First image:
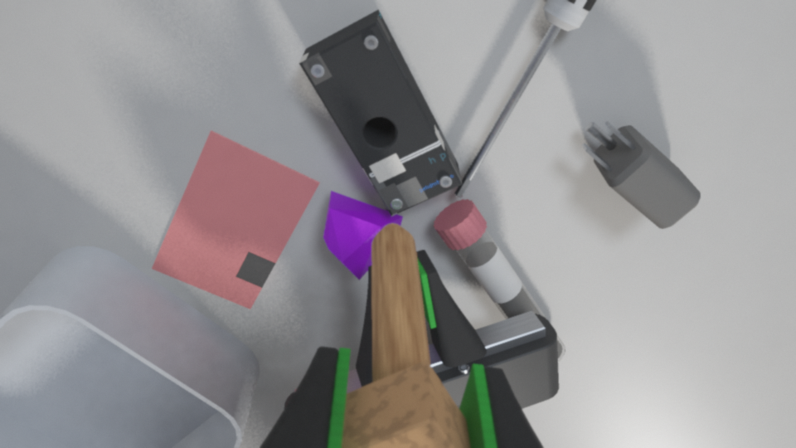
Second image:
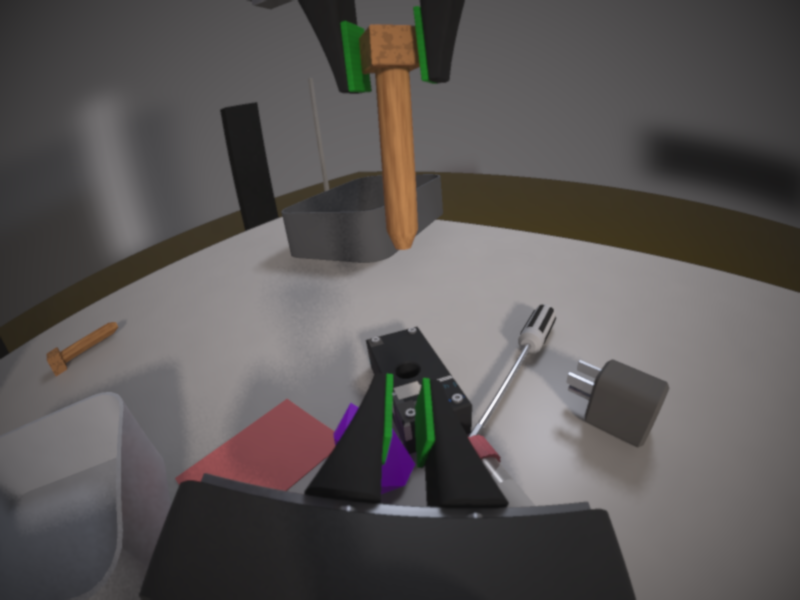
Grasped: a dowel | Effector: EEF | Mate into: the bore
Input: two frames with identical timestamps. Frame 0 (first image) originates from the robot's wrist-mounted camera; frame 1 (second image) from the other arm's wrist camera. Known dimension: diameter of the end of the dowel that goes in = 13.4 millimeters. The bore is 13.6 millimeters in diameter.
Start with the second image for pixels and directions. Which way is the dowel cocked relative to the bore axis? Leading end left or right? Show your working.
Leading end at (403,247)
50 mm back along its center line: (395,129)
If it were straight, that would be at (390,130)
The difference has a component of 6.0 px right
At about 2.55 px/mm, that's 6.0 / 2.55 = 2.4 mm
Its tail end leans asin(2.4 / 50) = 3° that way, so its leading end points left
Final answer: Left
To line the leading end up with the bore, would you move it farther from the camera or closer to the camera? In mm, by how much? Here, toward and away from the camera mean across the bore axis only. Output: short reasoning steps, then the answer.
The second image: leading end at (403,247), bore at (407,369)
The first image: leading end at (392,233), bore at (379,133)
Let g be the gap along the axis, d the offset away from the second image's camera, and s the offset to the right in the second image
s ≈ 4.8 mm
In the second image it looks 51.7 mm out along the axis: 0.77 g + 0.63 d - 0.01 s = 51.7
In the first image it looks 30.9 mm out along the axis: 0.38 g - 0.88 d - 0.27 s = 30.9
Solving: g = 71.8 mm, d = -5.6 mm
Final answer: 5.6 mm farther
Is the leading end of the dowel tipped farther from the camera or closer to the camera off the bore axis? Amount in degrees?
1° closer
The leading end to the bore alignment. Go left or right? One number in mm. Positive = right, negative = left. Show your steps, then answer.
Leading end at (403,247), bore at (407,369)
Gap along the axis ≈ 71.3 mm
Pushed straight in, it lands at (416,375)
Its miss has a component of 9.0 px right
Scale that way ≈ 1.88 px/mm
Offset = 9.0 / 1.88 = 4.8 mm
Final answer: -4.8
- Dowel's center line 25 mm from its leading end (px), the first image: (395,277)
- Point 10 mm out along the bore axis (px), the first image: (378,142)
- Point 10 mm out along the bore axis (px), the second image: (405,355)
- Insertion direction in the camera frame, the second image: [0.11, 0.87, 0.47]
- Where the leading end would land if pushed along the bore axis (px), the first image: (393,142)
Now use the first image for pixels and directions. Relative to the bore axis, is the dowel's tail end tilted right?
Yes
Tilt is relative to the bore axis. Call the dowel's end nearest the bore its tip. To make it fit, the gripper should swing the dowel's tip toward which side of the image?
Right
